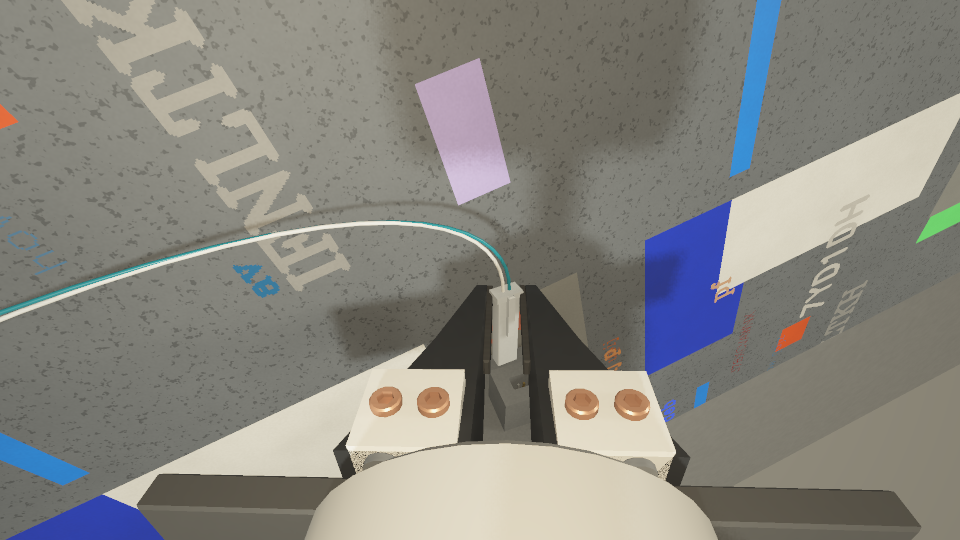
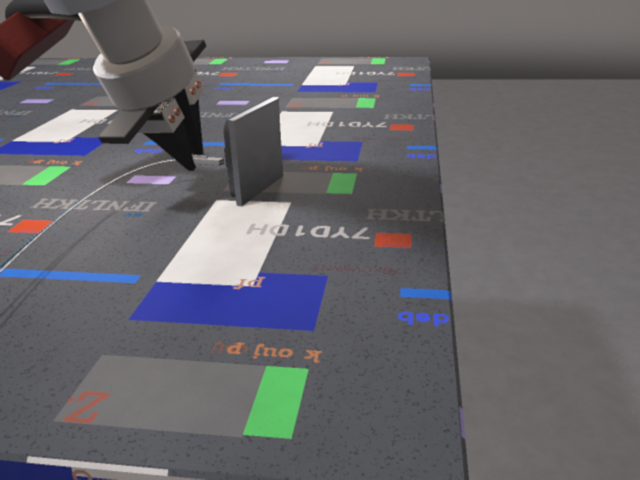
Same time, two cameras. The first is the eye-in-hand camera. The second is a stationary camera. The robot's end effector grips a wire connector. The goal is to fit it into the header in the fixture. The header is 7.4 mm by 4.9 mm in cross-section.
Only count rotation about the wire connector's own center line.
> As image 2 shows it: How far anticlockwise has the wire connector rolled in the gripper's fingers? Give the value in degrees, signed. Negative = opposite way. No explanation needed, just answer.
-29
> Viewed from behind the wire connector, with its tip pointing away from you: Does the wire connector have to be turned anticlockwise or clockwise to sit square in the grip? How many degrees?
clockwise, 29°
